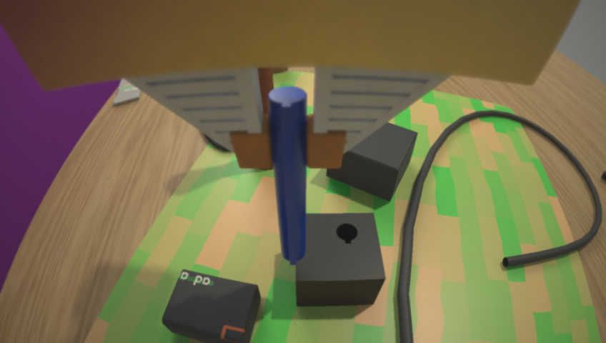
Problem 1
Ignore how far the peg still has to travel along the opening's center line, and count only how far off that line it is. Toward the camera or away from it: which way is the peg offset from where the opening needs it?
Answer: Toward
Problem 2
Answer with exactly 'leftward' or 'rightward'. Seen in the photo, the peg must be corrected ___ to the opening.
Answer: rightward
